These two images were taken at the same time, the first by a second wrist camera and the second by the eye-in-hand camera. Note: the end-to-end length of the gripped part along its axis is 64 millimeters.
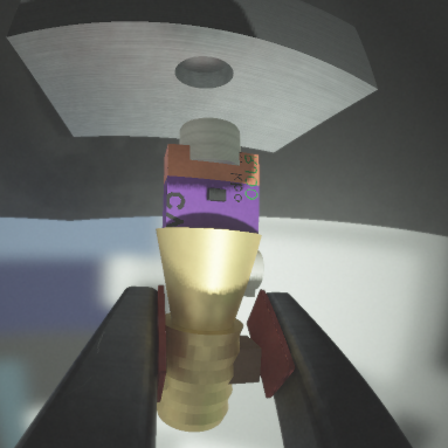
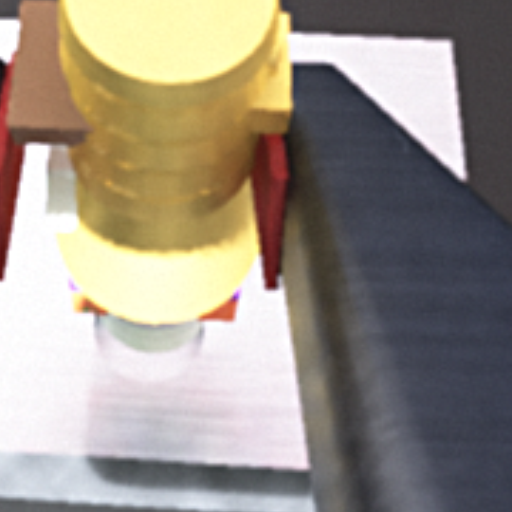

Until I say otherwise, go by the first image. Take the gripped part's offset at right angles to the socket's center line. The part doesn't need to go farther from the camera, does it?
Yes, it does.
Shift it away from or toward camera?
Away
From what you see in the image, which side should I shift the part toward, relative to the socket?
The left
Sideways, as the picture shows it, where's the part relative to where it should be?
Too far right
